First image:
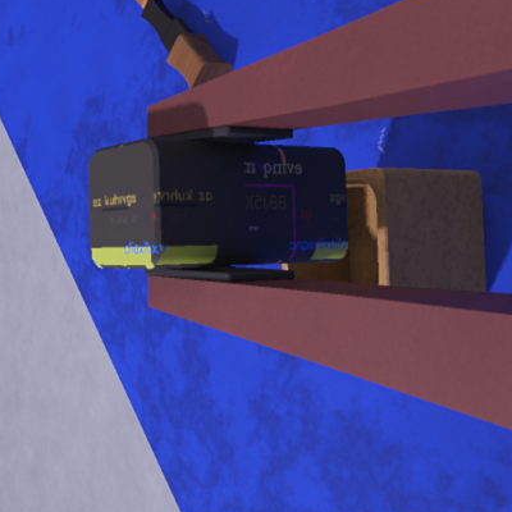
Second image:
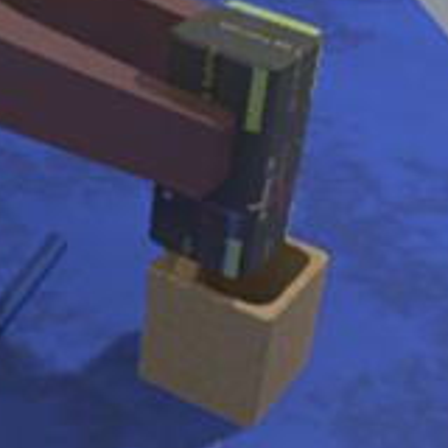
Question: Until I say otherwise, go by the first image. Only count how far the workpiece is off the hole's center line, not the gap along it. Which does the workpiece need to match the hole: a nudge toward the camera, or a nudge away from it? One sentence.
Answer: It needs a nudge away from the camera.

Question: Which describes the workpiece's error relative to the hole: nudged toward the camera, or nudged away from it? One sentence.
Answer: It's nudged toward the camera.

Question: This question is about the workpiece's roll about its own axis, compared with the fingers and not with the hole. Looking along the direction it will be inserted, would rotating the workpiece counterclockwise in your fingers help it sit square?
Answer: No

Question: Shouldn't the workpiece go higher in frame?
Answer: No

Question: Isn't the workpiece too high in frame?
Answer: Yes

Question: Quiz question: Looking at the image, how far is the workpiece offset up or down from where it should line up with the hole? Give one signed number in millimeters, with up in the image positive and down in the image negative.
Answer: +8.6 mm
